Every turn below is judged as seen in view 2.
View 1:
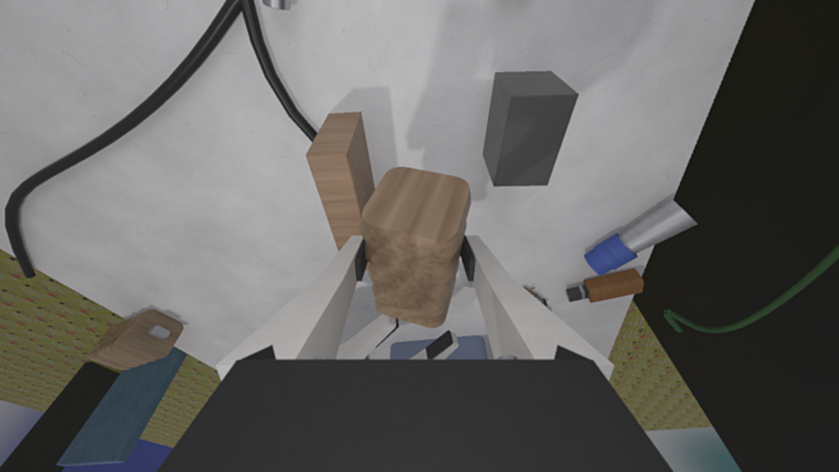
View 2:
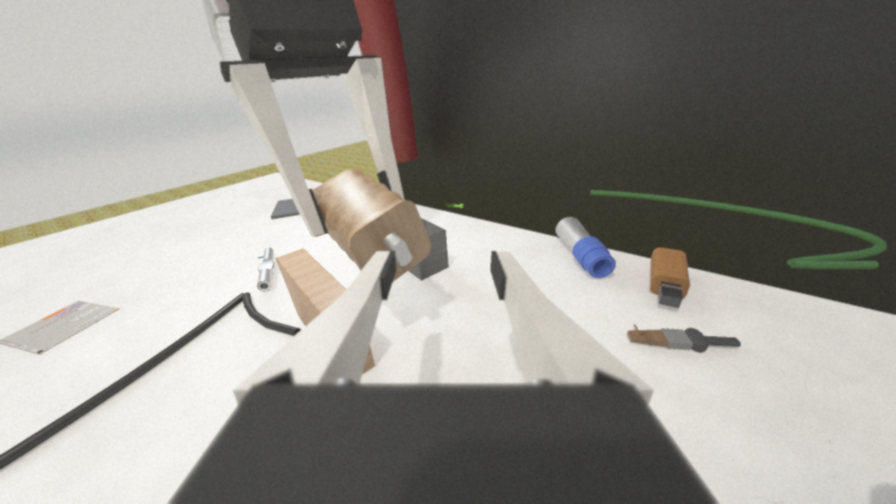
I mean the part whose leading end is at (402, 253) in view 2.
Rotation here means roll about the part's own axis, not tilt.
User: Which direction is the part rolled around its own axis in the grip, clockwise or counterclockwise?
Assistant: Counterclockwise
